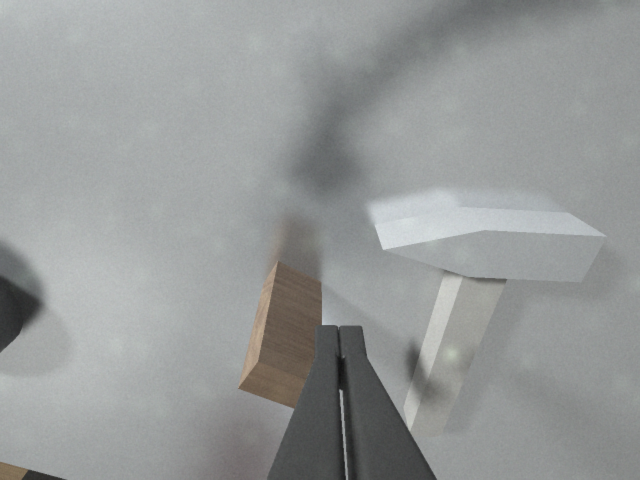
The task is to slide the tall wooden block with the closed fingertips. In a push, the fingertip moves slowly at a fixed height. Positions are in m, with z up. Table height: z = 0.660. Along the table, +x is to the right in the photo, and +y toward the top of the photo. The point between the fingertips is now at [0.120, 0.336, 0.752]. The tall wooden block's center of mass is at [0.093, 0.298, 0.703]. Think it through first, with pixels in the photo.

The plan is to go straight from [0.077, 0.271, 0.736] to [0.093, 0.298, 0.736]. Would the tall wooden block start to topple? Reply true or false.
Center of mass: [287, 325]
Path: [256, 403] to [282, 371]
The push is 0.076 m up, and the edge of the base is 0.011 m past the center of mass.
Tipping takes table friction over about 0.1, and most tables have more.
Answer: true
